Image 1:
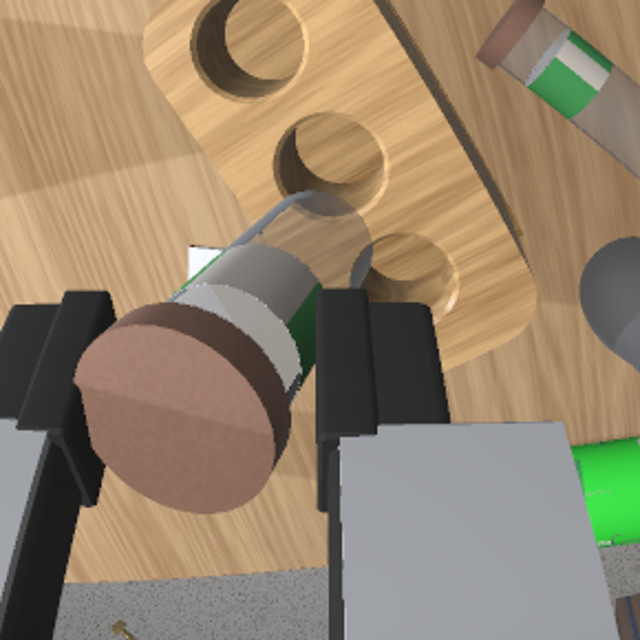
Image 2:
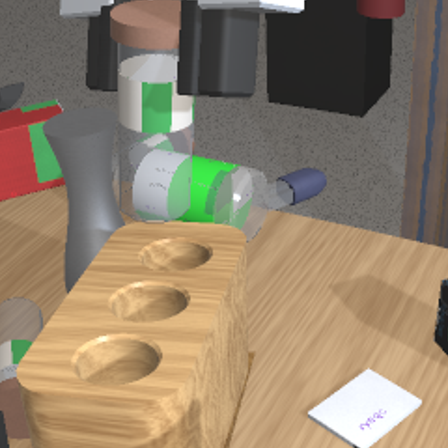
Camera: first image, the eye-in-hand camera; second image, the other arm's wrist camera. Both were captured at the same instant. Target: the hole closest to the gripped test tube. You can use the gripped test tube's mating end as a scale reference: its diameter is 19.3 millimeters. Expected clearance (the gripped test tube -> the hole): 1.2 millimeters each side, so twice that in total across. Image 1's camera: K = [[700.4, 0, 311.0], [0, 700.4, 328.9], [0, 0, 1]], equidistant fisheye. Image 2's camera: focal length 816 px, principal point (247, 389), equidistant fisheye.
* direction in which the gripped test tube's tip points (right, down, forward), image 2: [-0.08, 0.71, 0.70]
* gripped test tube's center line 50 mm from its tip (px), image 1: (190, 399)
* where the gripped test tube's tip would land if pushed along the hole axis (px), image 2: (161, 292)
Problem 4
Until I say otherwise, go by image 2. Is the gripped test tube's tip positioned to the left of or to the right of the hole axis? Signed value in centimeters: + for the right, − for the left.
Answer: 0.38
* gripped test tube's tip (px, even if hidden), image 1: (318, 244)
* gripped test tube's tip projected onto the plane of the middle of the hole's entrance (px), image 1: (333, 193)
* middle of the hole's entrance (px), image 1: (330, 168)
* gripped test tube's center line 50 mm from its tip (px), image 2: (158, 33)
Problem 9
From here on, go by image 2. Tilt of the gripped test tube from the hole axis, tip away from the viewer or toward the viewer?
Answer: away
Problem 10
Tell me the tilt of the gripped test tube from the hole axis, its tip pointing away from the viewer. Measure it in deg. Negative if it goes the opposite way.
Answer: 9
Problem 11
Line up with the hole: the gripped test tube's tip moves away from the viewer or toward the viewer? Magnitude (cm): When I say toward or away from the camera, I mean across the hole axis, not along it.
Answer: toward, 0.38 cm
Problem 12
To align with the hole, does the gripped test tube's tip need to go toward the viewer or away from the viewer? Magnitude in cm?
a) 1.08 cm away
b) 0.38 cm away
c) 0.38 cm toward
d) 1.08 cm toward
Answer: c
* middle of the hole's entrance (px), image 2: (148, 300)
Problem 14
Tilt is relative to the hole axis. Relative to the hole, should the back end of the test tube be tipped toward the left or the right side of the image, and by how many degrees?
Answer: Toward the left side, 4 degrees
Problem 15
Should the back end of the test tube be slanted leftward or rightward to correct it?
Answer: It should be slanted leftward.
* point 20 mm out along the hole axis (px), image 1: (319, 200)
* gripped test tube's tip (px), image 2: (154, 206)
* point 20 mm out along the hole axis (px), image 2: (143, 237)
